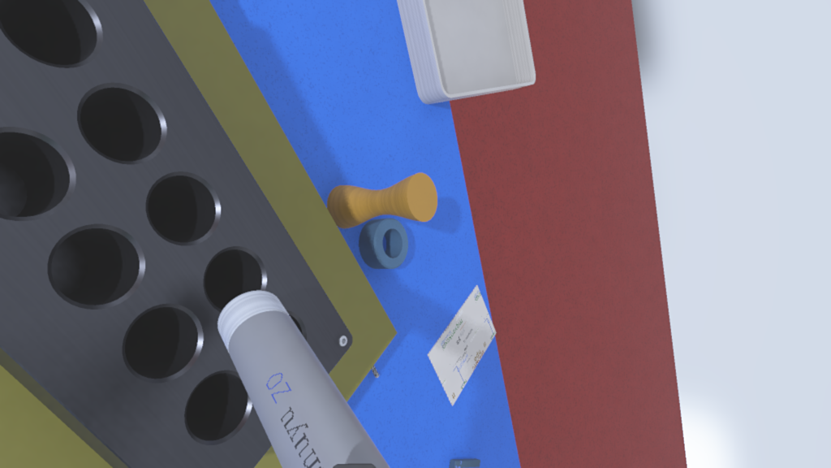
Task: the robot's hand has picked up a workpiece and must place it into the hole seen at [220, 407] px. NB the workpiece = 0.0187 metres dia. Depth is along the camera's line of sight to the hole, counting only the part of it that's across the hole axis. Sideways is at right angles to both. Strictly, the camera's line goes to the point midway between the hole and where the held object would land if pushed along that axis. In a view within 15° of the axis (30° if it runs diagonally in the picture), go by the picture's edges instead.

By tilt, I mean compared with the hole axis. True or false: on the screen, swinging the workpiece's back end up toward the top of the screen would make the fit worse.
False
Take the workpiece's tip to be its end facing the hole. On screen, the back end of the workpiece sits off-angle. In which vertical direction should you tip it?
Up
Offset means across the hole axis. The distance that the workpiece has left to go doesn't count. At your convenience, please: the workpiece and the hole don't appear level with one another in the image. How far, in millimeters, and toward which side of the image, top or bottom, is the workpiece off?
Toward the top, 28 mm
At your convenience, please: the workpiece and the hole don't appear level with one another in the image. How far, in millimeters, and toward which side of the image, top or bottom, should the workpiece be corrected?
Toward the bottom, 28 mm
